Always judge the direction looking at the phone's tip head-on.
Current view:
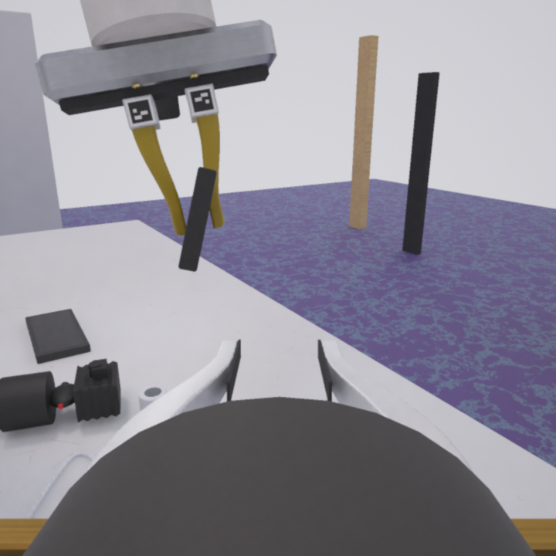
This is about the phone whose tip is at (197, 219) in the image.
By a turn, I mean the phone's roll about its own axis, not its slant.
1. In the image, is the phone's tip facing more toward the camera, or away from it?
Toward
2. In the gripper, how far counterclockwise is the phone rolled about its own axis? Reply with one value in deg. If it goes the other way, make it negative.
-24.4
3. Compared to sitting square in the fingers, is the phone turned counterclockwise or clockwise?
Clockwise
